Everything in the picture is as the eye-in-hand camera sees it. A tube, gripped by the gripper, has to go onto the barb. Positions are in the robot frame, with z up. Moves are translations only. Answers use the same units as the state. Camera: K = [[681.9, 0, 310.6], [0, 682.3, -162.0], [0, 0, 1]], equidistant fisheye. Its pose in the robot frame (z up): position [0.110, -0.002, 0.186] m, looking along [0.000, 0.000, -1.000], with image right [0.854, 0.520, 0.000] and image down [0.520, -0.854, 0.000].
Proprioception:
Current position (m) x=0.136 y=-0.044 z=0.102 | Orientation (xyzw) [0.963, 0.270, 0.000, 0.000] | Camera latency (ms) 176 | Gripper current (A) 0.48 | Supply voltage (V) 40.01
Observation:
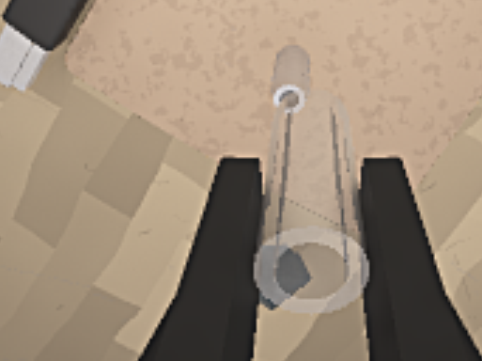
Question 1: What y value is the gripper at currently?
-0.044
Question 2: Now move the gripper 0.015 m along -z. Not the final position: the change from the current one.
x=0.000 y=0.000 z=-0.015
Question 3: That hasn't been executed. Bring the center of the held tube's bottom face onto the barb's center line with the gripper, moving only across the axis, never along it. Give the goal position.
x=0.134 y=-0.049 z=0.102
